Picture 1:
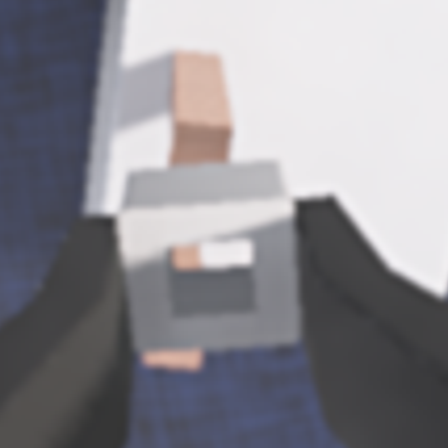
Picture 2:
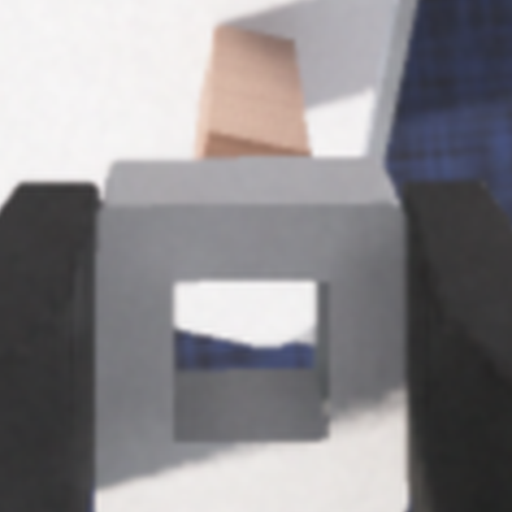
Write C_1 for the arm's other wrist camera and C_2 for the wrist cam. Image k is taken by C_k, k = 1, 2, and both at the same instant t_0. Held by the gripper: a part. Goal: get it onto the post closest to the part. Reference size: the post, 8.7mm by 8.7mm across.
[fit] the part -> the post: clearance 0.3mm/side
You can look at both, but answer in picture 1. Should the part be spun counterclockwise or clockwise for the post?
Clockwise
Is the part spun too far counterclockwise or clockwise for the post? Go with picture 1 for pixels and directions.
Counterclockwise
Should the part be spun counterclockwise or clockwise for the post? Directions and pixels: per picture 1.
Clockwise
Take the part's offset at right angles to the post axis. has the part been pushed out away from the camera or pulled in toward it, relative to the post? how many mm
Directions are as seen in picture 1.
pushed out away from the camera, 1.0 mm
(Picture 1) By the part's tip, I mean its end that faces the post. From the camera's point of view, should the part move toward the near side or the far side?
Toward the near side.
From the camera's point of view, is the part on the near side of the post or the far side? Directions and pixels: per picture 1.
The far side.
